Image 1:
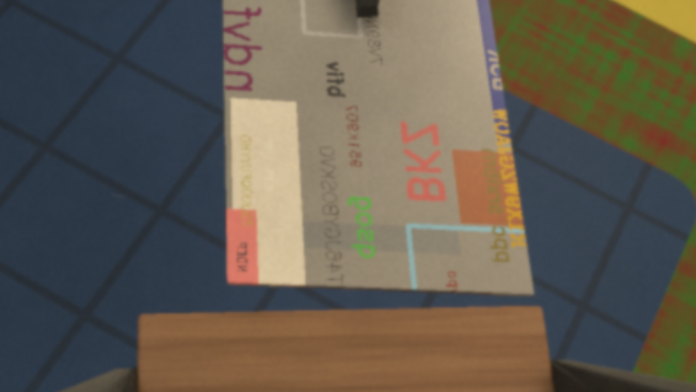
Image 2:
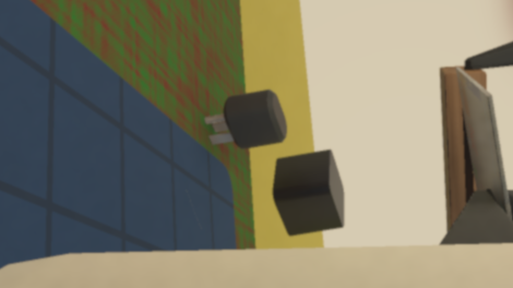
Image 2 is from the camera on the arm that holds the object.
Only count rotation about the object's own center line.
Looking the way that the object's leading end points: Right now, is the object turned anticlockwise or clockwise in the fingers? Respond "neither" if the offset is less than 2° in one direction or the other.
Anticlockwise
